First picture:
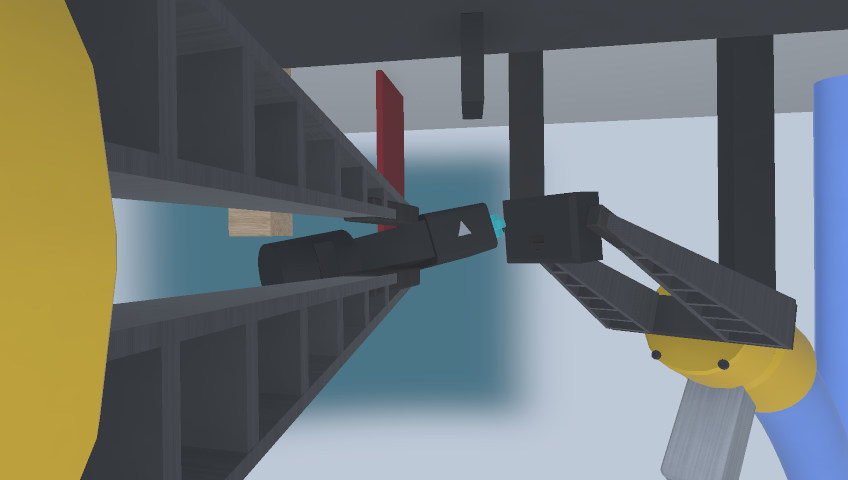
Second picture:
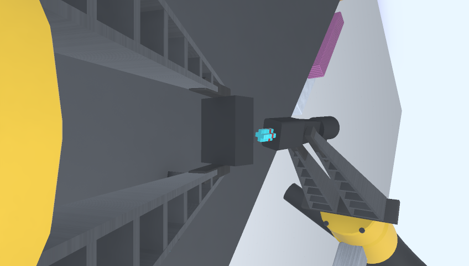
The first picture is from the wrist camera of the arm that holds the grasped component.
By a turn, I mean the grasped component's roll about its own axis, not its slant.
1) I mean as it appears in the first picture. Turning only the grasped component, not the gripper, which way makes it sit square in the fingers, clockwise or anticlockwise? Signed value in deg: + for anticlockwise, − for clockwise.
-12
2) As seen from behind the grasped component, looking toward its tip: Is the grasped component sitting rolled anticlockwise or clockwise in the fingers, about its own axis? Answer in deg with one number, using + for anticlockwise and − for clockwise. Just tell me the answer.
12
